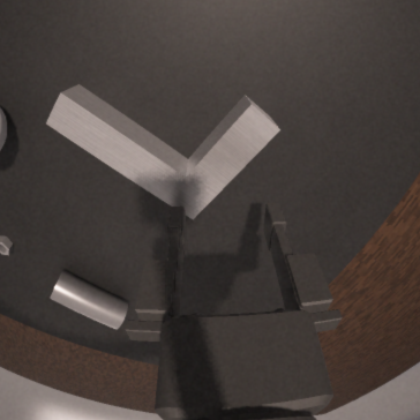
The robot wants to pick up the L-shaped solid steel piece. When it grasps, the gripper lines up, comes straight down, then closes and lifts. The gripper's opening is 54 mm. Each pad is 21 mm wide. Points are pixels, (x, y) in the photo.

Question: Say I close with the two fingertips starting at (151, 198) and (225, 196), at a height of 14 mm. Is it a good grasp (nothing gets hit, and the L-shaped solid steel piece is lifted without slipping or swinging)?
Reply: No.
